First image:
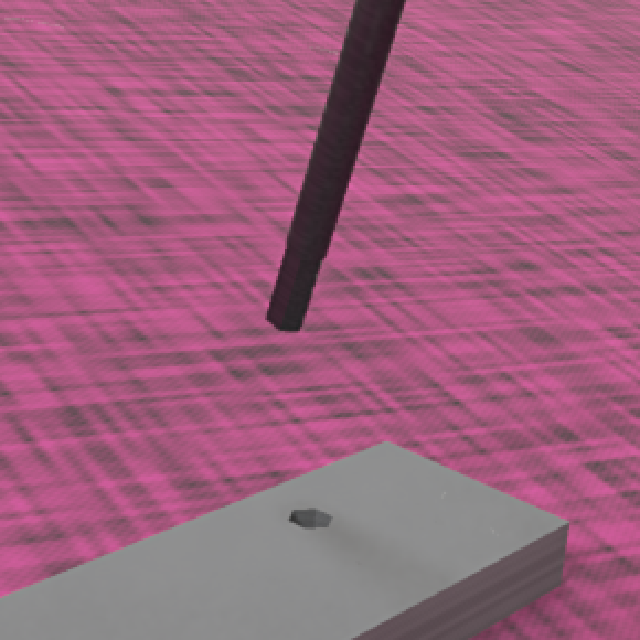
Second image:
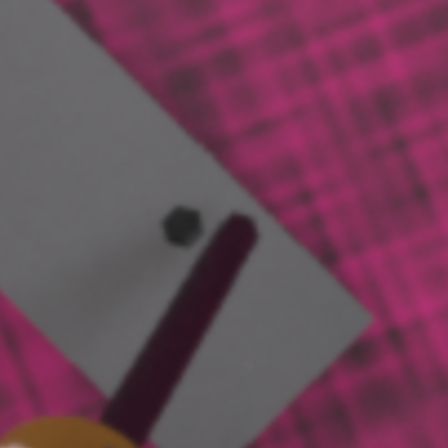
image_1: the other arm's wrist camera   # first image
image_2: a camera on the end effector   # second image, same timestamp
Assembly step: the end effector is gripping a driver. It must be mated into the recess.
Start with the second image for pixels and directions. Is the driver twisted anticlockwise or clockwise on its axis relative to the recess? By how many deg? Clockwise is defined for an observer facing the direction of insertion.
Unclear from this view: probably between 14 degrees clockwise and 14 degrees anticlockwise. A closer look or another angle would help.
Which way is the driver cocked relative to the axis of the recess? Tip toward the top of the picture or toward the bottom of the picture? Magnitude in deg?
up, 10 degrees
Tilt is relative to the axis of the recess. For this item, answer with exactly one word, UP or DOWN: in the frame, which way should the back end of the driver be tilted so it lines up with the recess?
UP
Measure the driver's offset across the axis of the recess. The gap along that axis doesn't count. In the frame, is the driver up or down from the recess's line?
It's up from the line in the frame.
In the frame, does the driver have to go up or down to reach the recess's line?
It has to go down in the frame.
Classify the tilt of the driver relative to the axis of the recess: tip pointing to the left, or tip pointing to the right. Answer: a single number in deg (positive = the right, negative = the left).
18
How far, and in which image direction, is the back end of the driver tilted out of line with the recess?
18° to the left
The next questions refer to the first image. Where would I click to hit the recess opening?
(310, 518)
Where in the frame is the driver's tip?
(284, 321)
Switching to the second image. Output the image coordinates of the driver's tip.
(239, 229)
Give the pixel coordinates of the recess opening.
(183, 227)
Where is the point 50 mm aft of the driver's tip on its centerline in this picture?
(120, 433)
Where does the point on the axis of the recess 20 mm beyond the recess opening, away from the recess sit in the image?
(202, 261)
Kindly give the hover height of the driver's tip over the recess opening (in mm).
22 mm
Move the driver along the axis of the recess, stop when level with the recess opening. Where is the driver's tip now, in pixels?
(215, 195)
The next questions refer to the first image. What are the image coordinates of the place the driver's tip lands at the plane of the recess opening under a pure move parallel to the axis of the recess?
(275, 501)
